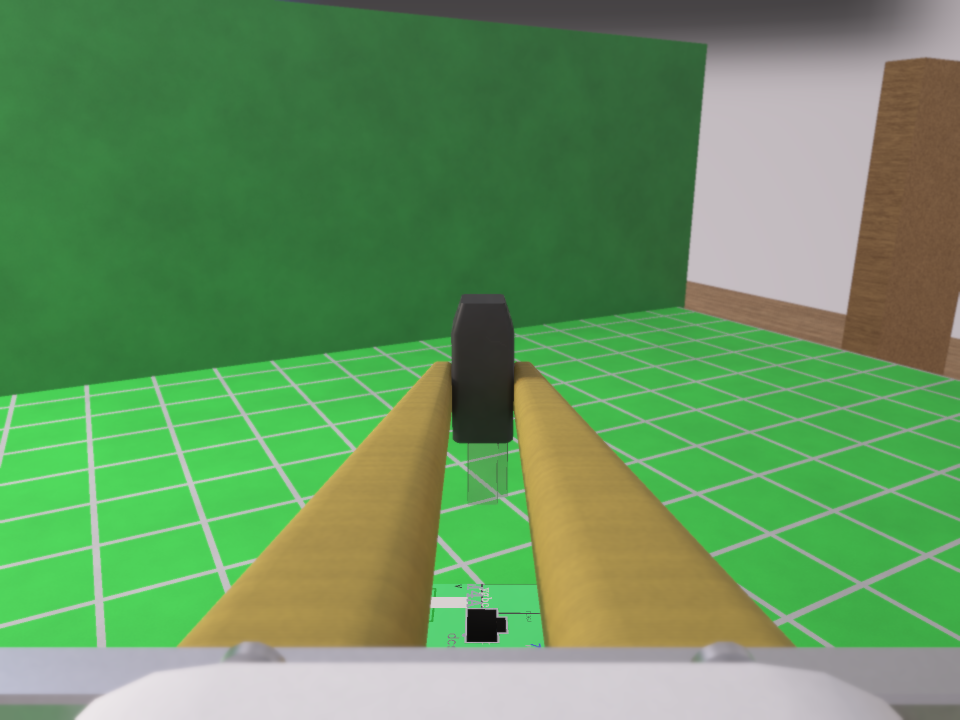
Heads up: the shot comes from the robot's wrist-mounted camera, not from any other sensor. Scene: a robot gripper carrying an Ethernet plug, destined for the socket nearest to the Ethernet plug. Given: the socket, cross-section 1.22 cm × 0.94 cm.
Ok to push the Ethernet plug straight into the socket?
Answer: Yes. It's lined up and straight, so guide it straight in.
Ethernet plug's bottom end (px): (482, 493)
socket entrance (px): (481, 625)
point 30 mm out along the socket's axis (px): (482, 513)
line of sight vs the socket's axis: 53°
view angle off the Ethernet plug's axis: 63°
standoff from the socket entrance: 35.1 mm
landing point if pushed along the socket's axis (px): (481, 625)
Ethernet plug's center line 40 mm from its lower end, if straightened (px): (483, 321)
